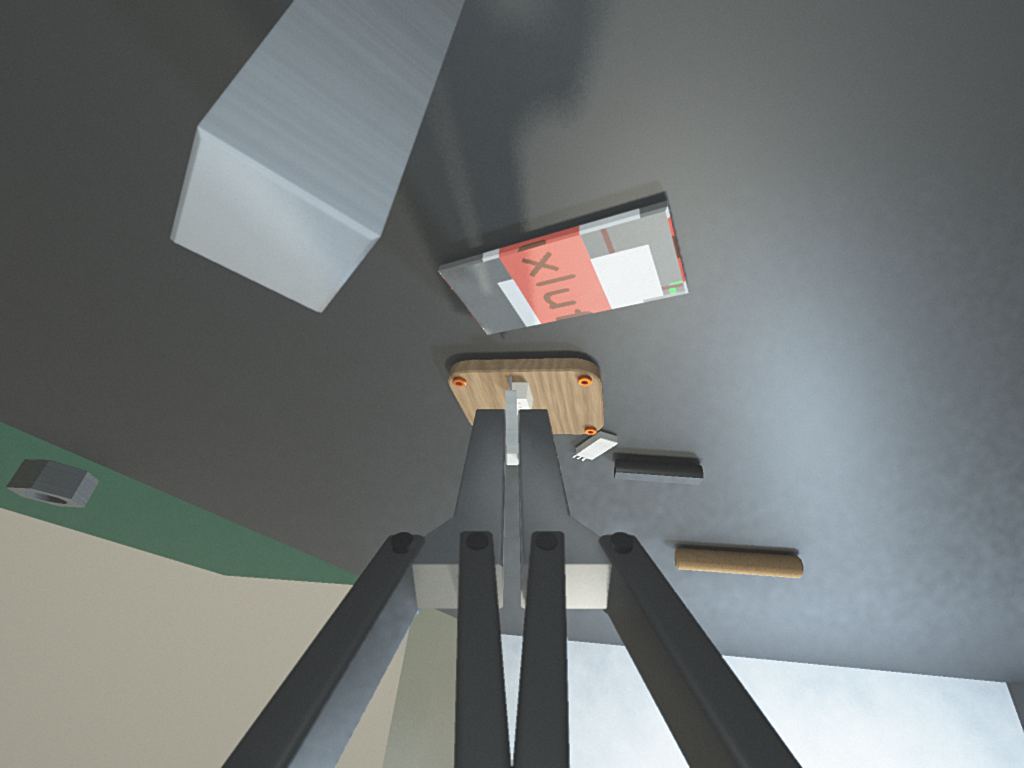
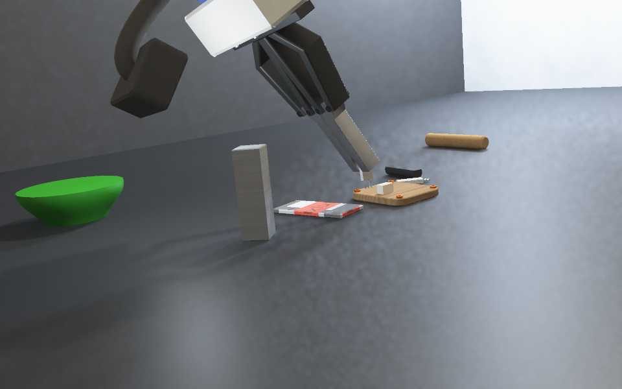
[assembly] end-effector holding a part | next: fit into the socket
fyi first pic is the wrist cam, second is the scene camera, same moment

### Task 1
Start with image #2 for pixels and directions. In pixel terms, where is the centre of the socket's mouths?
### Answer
(384, 183)
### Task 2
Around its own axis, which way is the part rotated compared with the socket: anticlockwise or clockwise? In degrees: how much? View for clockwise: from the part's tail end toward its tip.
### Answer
11 deg clockwise
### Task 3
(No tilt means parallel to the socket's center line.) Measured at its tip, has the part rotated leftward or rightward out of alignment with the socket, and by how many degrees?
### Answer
Rightward, 5°
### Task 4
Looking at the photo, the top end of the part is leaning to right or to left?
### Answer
left
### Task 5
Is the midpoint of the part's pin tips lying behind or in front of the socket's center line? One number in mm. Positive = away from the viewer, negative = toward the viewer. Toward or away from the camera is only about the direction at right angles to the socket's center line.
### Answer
-12.2
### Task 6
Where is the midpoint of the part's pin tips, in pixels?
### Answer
(368, 187)
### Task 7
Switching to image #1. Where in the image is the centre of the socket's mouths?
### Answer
(520, 407)
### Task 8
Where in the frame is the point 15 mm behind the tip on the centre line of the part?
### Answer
(511, 422)
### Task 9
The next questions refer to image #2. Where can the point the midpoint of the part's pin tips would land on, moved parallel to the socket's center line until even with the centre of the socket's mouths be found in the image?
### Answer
(368, 188)
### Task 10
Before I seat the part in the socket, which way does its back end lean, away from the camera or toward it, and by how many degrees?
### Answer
Away from the camera, by 6 degrees.
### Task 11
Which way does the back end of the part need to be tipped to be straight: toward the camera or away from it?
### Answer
The back end needs to be tipped toward the camera.
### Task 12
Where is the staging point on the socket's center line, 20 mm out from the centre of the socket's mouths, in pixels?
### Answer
(383, 157)
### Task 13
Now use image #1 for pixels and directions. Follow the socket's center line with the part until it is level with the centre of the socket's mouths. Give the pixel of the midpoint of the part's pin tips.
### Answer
(510, 381)
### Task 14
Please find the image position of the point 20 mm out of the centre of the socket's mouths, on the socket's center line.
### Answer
(514, 459)
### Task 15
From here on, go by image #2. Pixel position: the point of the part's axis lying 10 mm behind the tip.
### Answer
(366, 174)
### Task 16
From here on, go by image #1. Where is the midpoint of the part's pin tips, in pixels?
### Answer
(510, 381)
